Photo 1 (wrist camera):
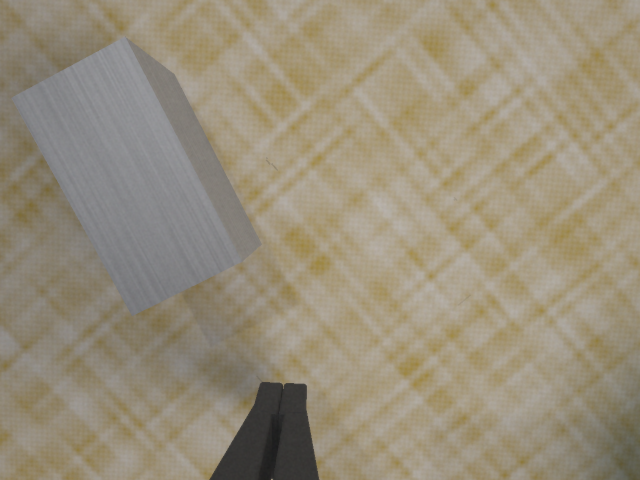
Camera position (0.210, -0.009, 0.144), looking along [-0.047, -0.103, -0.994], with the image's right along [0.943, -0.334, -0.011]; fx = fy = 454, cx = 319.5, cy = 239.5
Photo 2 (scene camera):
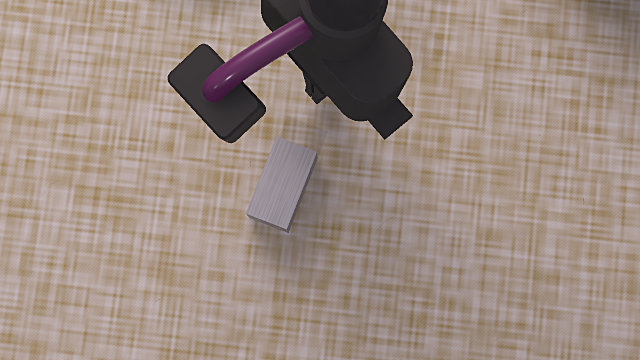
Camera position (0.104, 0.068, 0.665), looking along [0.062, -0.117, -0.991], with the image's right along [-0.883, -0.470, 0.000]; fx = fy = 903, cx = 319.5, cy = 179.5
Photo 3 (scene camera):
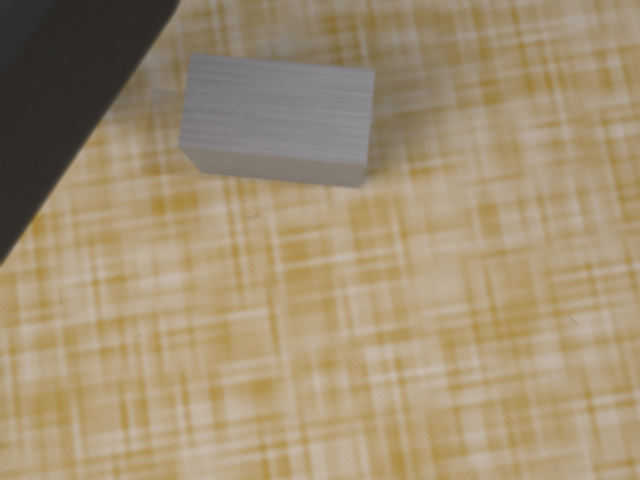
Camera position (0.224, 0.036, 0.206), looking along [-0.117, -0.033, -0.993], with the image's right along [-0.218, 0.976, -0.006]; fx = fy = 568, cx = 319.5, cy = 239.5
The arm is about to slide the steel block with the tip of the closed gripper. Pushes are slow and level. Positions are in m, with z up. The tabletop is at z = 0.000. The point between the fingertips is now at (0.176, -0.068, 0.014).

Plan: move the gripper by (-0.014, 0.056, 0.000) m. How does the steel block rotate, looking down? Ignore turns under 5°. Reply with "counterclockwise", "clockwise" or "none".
clockwise

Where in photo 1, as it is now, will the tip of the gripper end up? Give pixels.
(171, 254)

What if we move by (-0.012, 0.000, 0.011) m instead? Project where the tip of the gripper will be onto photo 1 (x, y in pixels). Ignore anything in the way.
(238, 445)
